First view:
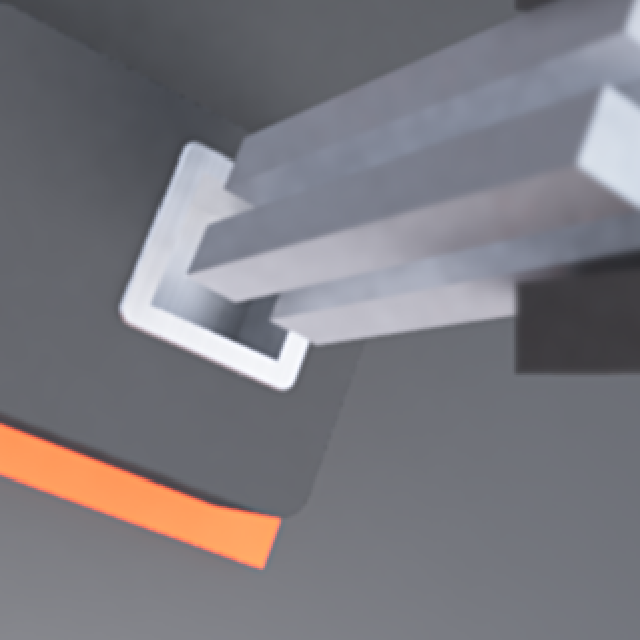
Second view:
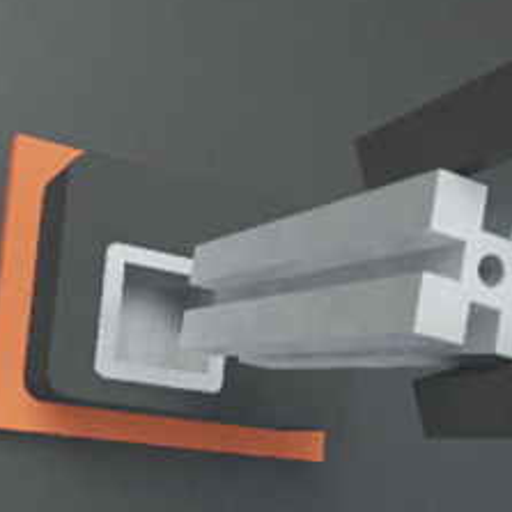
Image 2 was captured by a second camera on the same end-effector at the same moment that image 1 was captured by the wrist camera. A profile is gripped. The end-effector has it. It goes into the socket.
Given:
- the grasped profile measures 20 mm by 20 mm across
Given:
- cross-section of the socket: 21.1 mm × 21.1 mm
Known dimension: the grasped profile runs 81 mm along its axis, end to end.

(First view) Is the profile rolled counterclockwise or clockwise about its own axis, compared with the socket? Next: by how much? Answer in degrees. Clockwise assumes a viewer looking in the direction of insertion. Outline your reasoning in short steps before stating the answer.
Across its leading end, its midline runs from (252, 311) to (308, 176)
Matched to the socket, that would run from (255, 312) to (305, 174)
So it's rolled about 3° clockwise
So: Clockwise, 3°
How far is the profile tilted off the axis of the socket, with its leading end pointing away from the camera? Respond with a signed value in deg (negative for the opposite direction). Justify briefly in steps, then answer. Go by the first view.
Leading end at (280, 242)
50 mm back along its center line: (495, 180)
If it were straight, that would be at (482, 202)
The difference has a component of 17.8 px away from the camera
At about 8.24 px/mm, that's 17.8 / 8.24 = 2.2 mm
Its back end leans asin(2.2 / 50) = 3° that way, so its leading end points towards the camera
So: -3
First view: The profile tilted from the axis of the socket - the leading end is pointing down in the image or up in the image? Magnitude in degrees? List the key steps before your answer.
Leading end at (280, 242)
50 mm back along its center line: (495, 180)
If it were straight, that would be at (482, 202)
The difference has a component of 19.2 px up in the image
At about 9.88 px/mm, that's 19.2 / 9.88 = 1.9 mm
Its back end leans asin(1.9 / 50) = 2° that way, so its leading end points down in the image
So: Down, 2°
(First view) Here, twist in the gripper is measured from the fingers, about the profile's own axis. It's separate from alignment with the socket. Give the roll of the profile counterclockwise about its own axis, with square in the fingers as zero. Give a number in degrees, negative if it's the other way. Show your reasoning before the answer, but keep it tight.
Across its leading end, its midline runs from (252, 311) to (308, 176)
Square in the fingers, that would run from (282, 319) to (279, 166)
So it's rolled about 25° clockwise
So: -25
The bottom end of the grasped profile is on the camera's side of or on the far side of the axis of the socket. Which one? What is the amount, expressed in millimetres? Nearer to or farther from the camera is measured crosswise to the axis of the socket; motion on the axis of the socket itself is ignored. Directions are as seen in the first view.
Camera's side, 4.0 mm
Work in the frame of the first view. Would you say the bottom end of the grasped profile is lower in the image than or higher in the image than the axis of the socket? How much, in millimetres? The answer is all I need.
Higher, 2.4 mm
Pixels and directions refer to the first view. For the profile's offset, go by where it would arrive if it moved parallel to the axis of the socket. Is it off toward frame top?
Yes
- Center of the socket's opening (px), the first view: (241, 268)
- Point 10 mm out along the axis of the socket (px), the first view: (268, 263)
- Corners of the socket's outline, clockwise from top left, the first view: (203, 171), (326, 233), (278, 362), (149, 305)
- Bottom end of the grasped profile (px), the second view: (234, 309)
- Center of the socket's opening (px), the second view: (167, 319)
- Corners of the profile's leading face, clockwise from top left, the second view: (195, 246), (287, 271), (271, 368), (178, 348)
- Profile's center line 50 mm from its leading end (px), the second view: (365, 289)
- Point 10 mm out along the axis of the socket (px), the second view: (185, 314)
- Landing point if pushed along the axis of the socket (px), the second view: (188, 321)
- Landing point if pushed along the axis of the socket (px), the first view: (212, 256)
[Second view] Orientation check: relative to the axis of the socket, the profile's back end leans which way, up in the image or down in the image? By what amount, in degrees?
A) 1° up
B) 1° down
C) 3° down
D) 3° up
C
